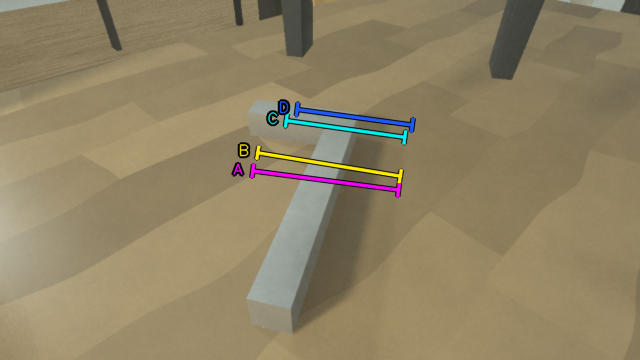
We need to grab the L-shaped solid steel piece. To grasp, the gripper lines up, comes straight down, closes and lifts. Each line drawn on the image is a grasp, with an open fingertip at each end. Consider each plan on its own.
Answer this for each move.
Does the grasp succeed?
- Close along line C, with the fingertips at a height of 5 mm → No
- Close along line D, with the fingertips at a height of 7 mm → No
